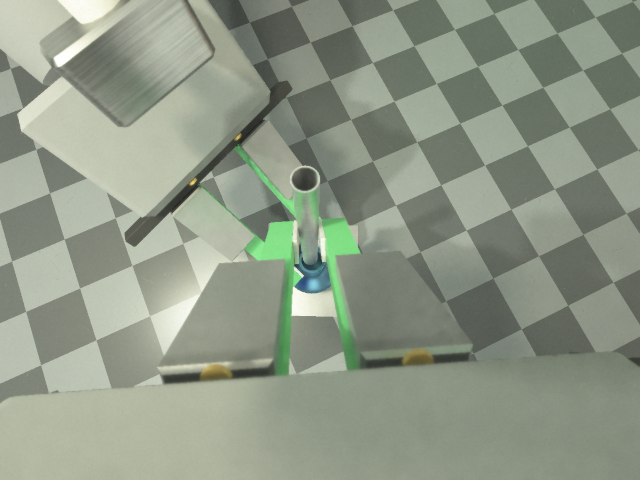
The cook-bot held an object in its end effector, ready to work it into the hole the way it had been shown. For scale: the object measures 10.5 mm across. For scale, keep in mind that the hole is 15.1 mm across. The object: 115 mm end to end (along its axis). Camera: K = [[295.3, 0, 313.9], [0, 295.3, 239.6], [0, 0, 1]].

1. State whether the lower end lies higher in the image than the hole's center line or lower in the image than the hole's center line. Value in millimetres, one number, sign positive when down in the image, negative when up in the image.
-1.6

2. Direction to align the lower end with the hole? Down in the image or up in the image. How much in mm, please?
1.6 mm down

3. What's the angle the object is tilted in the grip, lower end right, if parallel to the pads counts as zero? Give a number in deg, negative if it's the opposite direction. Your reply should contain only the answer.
0

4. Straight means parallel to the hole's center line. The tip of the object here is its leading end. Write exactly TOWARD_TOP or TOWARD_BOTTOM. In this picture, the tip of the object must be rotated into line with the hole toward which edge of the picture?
TOWARD_TOP

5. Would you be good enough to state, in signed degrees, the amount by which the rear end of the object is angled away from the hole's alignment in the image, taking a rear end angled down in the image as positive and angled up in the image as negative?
-7°

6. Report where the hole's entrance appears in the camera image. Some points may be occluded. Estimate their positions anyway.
(311, 260)

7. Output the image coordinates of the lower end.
(310, 257)

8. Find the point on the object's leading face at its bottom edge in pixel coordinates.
(310, 264)

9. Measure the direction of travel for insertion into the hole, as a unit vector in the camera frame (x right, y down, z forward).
[-0.01, 0.18, 0.98]

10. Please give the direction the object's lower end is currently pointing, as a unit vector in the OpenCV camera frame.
[0.00, 0.30, 0.96]

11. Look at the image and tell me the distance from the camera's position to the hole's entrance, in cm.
21.4 cm

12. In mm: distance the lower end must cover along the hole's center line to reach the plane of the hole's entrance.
Hard to tell when looking along the axis: probably 0 to 20 mm. A look from the side would help.

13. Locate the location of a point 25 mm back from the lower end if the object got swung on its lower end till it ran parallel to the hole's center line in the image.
(309, 253)

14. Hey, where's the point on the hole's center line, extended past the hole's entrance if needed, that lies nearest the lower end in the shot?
(311, 260)

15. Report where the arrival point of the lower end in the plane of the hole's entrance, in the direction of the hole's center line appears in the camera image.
(310, 258)
